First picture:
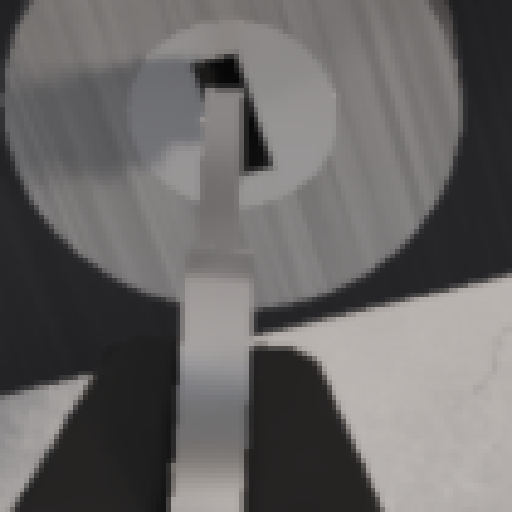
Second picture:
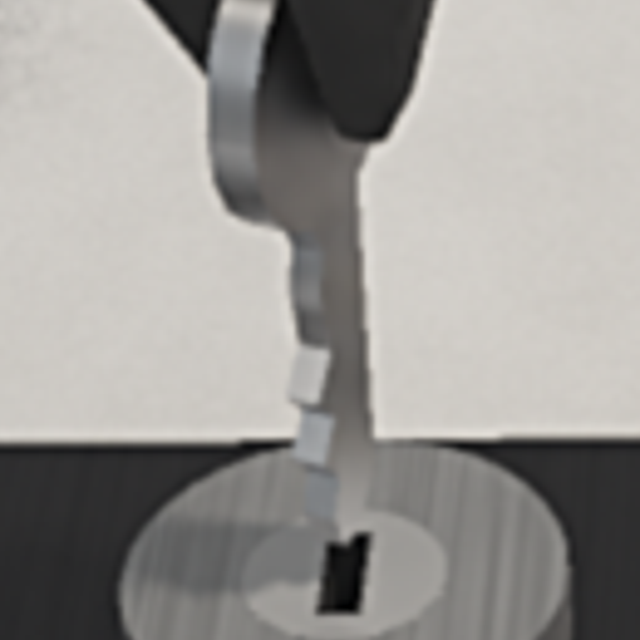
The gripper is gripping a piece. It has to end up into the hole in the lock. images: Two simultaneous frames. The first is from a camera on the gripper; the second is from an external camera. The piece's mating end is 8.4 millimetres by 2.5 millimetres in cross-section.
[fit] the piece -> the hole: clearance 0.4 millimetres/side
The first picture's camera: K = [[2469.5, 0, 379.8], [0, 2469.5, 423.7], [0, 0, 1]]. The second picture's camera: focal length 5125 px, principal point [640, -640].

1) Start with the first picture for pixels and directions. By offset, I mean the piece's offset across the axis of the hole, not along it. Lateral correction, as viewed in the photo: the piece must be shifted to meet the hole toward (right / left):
Right

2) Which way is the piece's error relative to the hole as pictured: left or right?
Left

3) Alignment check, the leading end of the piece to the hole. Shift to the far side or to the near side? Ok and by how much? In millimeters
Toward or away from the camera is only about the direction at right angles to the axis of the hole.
Far side, 0.8 mm

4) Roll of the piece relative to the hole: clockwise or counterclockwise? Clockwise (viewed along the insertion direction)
Clockwise

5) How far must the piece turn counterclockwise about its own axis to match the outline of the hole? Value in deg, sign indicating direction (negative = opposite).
+20
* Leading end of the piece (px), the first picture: [221, 125]
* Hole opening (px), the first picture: [233, 115]
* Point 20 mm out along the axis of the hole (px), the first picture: [223, 266]
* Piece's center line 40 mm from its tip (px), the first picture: [206, 470]
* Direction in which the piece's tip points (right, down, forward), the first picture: [-0.03, -0.57, 0.82]
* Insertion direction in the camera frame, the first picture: [-0.02, -0.57, 0.82]
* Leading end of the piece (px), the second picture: [336, 530]
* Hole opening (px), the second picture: [344, 573]
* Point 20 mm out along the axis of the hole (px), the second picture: [325, 337]
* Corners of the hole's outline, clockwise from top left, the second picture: [327, 533], [373, 532], [361, 615], [315, 615]
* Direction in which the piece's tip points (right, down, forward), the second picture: [0.03, 0.91, 0.41]
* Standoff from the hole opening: 3.0 mm
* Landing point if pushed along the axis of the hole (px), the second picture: [339, 565]
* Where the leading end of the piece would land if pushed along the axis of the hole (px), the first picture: [222, 104]

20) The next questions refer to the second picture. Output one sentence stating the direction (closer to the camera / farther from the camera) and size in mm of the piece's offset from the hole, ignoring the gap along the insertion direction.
The piece is 1.0 mm farther from the camera.

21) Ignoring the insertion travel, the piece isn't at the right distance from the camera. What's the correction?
Bring it closer to the camera.
